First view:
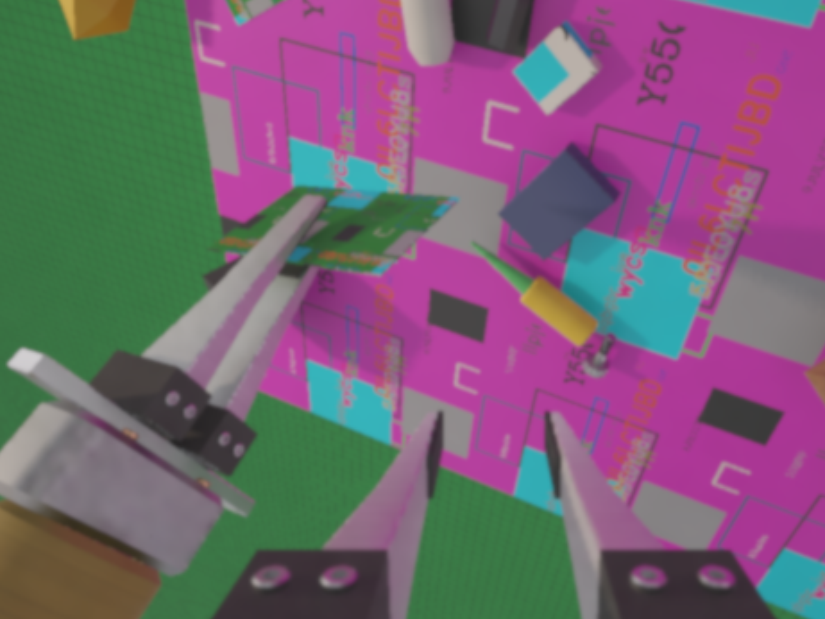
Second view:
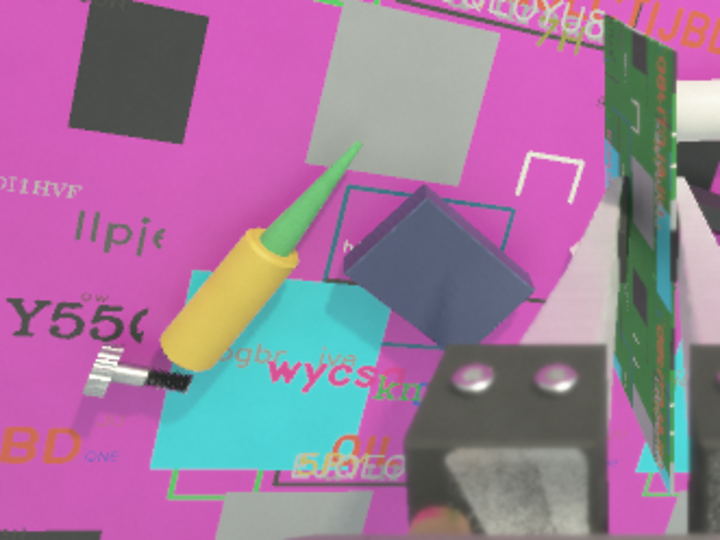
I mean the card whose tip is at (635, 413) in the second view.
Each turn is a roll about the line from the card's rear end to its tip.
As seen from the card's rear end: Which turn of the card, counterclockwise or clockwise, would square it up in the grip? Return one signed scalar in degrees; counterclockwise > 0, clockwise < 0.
-16
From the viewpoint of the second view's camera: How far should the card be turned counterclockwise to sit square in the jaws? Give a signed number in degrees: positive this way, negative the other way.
-16
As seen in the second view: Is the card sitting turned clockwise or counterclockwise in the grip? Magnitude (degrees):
Counterclockwise, 16 deg
